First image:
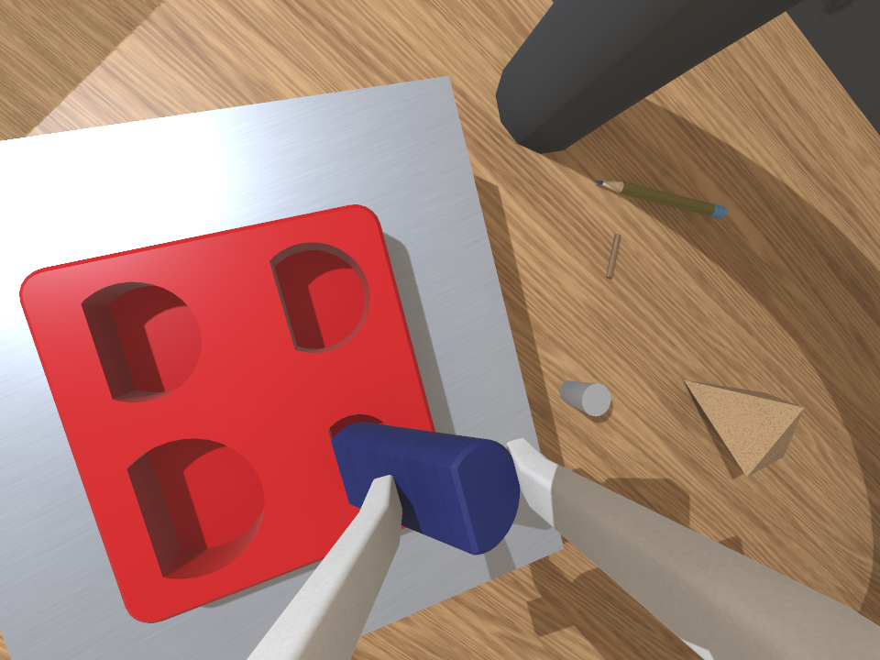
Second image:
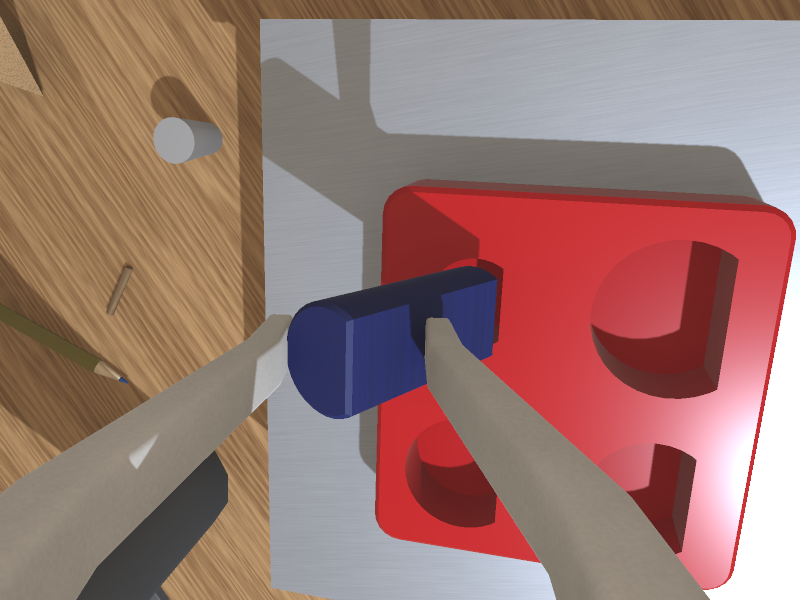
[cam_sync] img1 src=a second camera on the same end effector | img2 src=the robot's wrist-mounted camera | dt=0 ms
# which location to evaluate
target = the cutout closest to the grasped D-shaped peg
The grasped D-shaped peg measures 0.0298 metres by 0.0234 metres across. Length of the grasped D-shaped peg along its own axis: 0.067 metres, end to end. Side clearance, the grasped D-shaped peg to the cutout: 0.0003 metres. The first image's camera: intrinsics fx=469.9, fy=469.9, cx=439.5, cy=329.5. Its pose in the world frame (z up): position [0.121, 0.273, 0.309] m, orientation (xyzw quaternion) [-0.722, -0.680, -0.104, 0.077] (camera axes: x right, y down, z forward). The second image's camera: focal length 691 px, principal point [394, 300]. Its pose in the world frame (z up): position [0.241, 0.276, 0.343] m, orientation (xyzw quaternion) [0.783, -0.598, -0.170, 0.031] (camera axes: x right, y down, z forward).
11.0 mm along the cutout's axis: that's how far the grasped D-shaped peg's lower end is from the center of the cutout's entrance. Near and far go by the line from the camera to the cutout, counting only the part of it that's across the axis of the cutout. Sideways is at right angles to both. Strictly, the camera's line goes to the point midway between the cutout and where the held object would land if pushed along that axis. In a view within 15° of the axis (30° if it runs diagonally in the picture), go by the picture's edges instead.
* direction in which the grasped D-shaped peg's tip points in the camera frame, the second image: [0.64, -0.17, 0.75]
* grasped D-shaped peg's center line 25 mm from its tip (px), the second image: [426, 327]

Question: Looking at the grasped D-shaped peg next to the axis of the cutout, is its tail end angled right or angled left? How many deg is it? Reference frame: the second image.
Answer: 25 degrees left
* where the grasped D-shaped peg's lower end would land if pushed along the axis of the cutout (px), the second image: [477, 303]
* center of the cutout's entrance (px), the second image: [474, 303]
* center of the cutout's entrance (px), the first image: [358, 452]
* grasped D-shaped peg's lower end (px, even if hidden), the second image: [473, 312]
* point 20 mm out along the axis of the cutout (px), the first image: [363, 468]
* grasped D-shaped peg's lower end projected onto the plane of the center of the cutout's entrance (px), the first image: [355, 453]

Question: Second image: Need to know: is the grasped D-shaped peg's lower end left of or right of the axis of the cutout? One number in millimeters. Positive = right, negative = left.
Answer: 1.0

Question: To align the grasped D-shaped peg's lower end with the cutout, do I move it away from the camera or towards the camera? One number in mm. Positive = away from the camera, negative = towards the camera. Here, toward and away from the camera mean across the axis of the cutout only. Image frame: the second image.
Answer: 0.6
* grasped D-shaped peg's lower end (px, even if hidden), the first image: [358, 462]
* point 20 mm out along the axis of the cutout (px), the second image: [466, 320]
